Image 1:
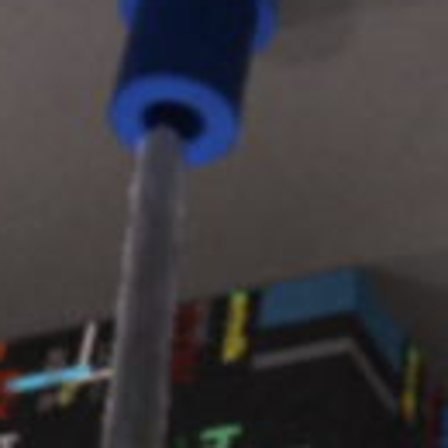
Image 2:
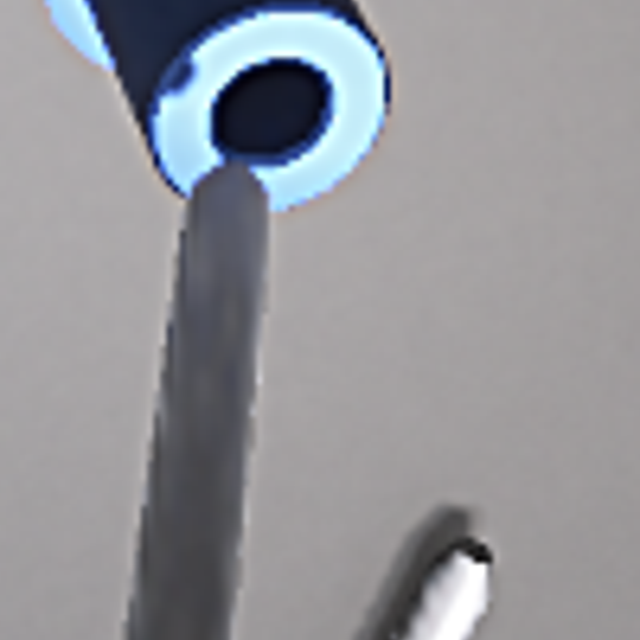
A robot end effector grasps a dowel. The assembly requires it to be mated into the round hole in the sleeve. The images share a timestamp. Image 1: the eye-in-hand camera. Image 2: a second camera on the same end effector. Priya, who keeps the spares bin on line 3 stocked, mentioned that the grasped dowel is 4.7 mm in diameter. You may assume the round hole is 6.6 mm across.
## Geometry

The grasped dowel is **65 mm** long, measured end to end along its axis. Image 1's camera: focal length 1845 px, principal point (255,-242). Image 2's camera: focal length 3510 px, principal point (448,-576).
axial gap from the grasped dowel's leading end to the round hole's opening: 5.2 mm
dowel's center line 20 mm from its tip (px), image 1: (152,245)
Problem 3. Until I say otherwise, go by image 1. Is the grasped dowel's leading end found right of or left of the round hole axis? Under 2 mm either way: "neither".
neither
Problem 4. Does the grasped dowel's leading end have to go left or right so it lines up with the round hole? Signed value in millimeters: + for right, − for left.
0.7
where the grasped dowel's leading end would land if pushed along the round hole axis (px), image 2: (206,125)
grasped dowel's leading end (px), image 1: (162,137)
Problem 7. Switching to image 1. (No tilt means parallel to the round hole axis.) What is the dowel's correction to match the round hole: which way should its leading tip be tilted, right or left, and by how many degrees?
Right, 3 degrees
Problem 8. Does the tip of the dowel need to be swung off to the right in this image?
Yes.
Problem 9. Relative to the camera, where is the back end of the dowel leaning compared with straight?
Toward the camera
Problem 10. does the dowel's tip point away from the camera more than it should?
yes
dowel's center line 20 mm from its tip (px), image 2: (208,389)
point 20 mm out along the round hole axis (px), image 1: (139,279)
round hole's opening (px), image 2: (272,113)
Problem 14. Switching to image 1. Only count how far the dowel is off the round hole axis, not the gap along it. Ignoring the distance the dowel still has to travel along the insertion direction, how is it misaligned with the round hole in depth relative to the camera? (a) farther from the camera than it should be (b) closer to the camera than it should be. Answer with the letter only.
b
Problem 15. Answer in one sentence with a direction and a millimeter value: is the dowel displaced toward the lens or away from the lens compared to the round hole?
It is displaced 3.7 mm toward the lens.
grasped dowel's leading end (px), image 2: (232,180)
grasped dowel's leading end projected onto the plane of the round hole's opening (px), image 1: (170,99)
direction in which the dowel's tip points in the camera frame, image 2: [0.00, -0.30, 0.95]
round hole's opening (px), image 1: (172,124)
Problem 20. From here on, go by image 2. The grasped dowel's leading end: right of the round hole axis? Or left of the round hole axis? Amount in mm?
left, 3.5 mm
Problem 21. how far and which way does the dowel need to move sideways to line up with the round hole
3.5 mm right
